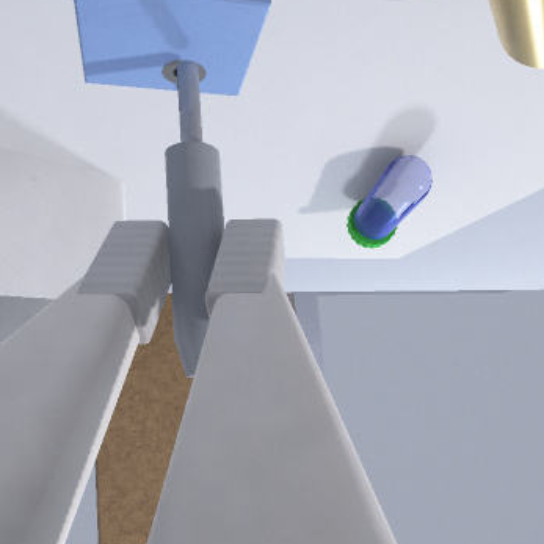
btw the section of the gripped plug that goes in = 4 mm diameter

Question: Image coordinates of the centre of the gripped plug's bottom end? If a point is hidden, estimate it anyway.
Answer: (187, 65)

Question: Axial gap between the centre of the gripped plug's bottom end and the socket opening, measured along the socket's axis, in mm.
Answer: 2 mm

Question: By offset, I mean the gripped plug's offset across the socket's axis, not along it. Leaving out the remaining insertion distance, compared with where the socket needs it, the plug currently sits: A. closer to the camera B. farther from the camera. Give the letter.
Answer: A

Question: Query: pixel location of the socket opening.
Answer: (184, 72)

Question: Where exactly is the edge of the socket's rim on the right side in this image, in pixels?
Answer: (195, 73)

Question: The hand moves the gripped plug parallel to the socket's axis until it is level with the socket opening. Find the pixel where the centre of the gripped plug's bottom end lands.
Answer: (186, 56)

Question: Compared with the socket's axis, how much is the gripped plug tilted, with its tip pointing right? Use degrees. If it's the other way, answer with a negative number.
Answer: 0.3

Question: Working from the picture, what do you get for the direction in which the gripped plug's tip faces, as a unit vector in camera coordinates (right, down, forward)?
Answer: [-0.09, -0.98, 0.15]

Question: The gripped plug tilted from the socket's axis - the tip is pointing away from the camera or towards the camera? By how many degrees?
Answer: away, 1.7°
